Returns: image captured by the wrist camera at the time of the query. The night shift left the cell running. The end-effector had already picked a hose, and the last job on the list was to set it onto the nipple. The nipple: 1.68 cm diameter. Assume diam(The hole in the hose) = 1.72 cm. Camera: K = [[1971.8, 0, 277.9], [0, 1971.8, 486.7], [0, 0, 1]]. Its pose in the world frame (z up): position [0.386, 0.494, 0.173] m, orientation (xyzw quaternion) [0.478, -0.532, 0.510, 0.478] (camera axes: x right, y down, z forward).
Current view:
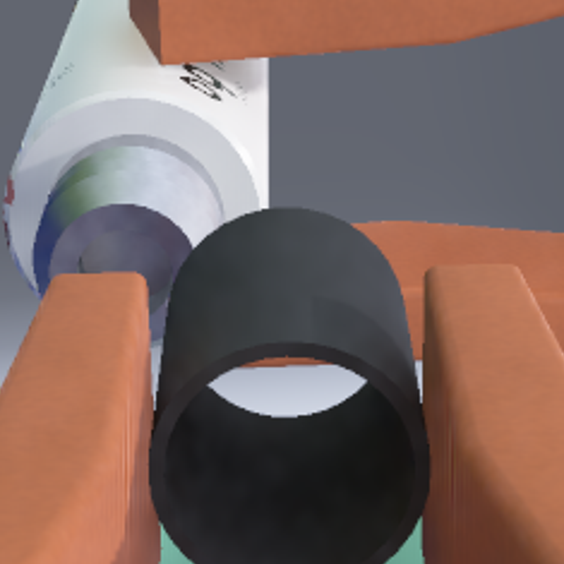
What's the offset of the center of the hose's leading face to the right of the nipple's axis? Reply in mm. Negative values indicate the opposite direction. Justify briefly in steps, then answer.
Leading end at (286, 320), nipple at (125, 275)
Gap along the axis ≈ 11.8 mm
Pushed straight on, it lands at (284, 270)
Its miss has a component of 159.0 px to the right
Scale that way ≈ 11.51 px/mm
Offset = 159.0 / 11.51 = 13.8 mm
Final answer: 13.8
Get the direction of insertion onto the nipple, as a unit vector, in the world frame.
[0.42, -0.91, 0.01]
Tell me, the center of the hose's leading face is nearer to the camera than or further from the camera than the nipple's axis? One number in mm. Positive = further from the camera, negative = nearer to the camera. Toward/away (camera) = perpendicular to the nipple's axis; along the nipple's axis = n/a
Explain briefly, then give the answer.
Leading end at (286, 320), nipple at (125, 275)
Gap along the axis ≈ 11.8 mm
Pushed straight on, it lands at (284, 270)
Its miss has a component of 19.4 px nearer to the camera
Scale that way ≈ 10.86 px/mm
Offset = 19.4 / 10.86 = 1.8 mm
Final answer: -1.8
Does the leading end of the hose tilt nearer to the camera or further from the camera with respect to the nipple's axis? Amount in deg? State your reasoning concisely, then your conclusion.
Leading end at (286, 320)
20 mm back along its center line: (288, 420)
If it were straight, that would be at (288, 420)
The difference has a component of 0.0 px further from the camera
At about 12.61 px/mm, that's 0.0 / 12.61 = 0.0 mm
Its tail end leans asin(0.0 / 20) = 0° that way
Final answer: 0°
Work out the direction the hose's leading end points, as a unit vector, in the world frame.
[0.42, -0.91, 0.01]
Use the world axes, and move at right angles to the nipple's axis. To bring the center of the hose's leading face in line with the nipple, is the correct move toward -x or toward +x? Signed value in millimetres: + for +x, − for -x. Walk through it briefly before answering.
Move to the right ≈ -13.8 mm, along [-0.17, -0.06, 0.98]
Move further from the camera ≈ 1.8 mm, along [-0.89, -0.42, -0.18]
x: -13.8 × -0.17 + 1.8 × -0.89 = 0.7 mm
Final answer: 0.7
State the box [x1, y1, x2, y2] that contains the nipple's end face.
[49, 204, 200, 345]
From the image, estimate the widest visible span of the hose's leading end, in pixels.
237 px
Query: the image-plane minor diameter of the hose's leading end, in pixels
221 px
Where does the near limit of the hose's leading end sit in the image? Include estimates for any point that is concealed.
(297, 206)
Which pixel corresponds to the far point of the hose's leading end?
(274, 428)
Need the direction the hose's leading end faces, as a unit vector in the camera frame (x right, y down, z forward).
[0.00, -0.44, 0.90]
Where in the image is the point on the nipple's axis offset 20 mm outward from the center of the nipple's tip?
(108, 364)
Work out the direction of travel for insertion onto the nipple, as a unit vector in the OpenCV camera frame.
[0.00, -0.44, 0.90]
